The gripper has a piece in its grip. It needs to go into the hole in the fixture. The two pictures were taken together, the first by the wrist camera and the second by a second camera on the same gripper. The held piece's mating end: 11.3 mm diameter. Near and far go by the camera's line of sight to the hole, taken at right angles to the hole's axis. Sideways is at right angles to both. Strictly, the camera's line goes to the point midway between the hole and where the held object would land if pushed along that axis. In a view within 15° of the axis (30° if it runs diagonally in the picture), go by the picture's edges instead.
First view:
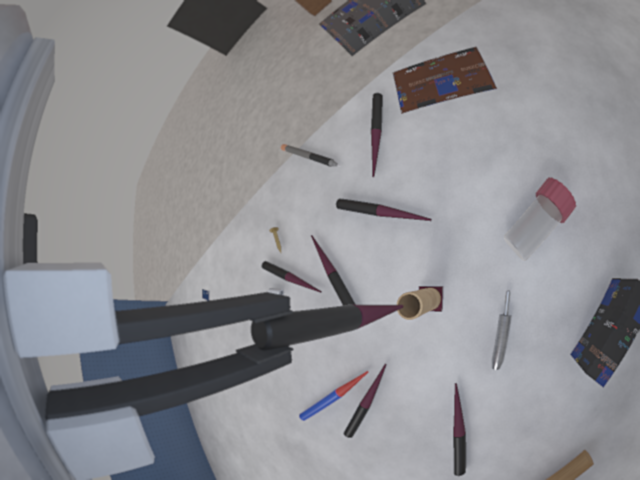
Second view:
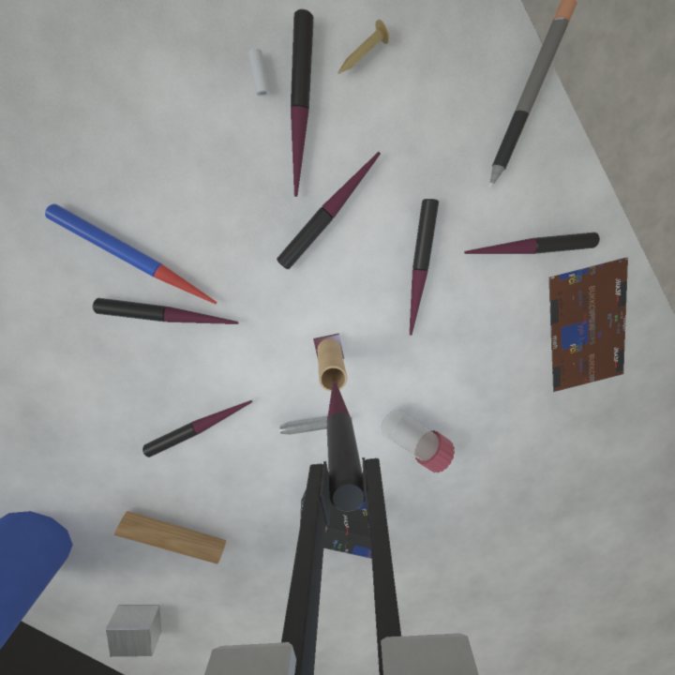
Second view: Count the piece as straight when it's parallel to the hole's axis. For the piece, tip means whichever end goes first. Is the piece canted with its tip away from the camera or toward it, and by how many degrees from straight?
Tip away from the camera, 5°

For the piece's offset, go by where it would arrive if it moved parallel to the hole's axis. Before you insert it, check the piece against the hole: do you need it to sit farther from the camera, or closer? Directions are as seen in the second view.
Farther

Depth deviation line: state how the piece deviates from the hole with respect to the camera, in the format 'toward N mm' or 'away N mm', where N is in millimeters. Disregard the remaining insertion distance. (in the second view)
toward 2 mm
